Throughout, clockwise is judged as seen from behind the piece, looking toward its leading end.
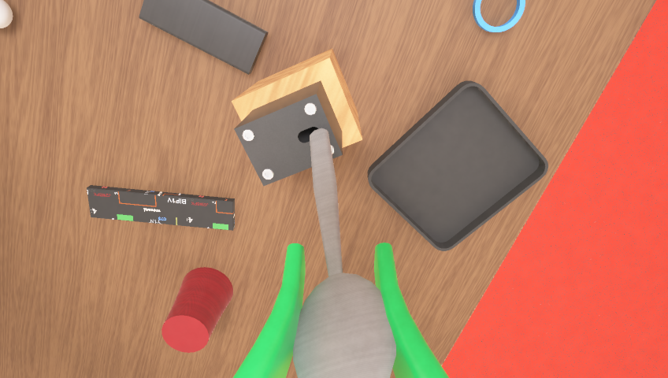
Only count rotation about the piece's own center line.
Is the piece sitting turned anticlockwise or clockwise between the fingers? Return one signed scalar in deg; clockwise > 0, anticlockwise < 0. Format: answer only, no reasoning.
-18
